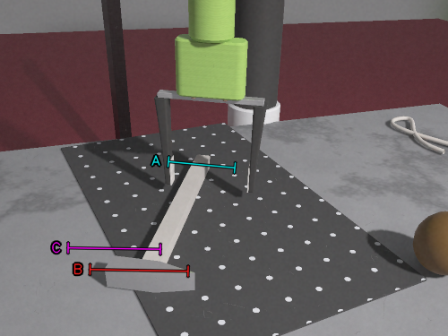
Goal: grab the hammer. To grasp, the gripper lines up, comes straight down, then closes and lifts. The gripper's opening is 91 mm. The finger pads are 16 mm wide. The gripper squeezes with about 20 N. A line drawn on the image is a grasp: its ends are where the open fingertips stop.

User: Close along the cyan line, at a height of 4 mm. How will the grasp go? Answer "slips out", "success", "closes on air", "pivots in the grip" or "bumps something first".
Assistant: pivots in the grip
